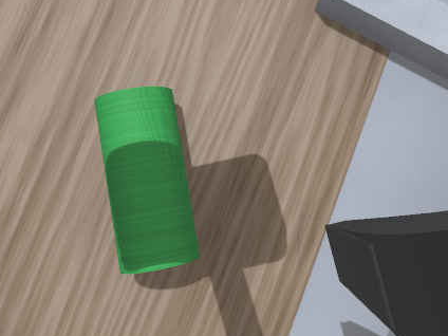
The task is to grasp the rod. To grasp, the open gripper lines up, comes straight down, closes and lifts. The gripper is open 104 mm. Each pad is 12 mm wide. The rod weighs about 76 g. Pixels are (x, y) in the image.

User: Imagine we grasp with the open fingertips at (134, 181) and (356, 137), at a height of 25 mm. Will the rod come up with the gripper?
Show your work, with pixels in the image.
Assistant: Way in: a finger hits the rod at (131, 194).
Answer: No.
